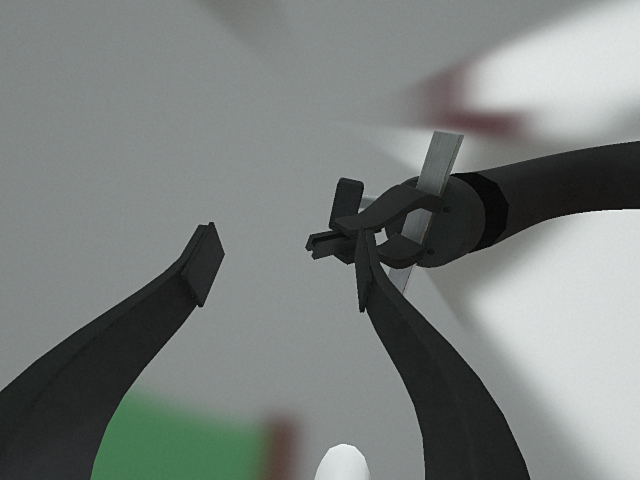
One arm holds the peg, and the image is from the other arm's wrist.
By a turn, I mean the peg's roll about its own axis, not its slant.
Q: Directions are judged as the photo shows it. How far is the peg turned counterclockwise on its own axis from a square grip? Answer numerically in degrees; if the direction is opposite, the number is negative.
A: -17
